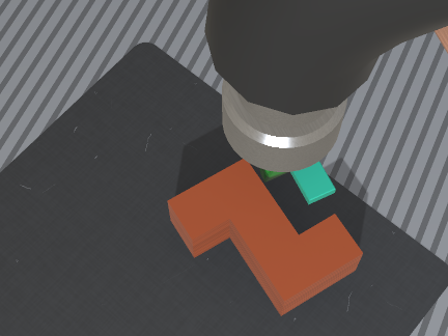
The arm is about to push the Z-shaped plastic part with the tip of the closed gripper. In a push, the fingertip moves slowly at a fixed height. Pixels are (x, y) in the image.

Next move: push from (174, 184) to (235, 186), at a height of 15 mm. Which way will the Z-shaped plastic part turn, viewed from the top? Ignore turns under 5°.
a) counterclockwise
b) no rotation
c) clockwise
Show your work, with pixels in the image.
In the image, it goes mostly right.
The center of mass is at (263, 236).
The push's line passes above the center of mass.
Pushing right, above the center of mass, turns it clockwise.
Answer: c
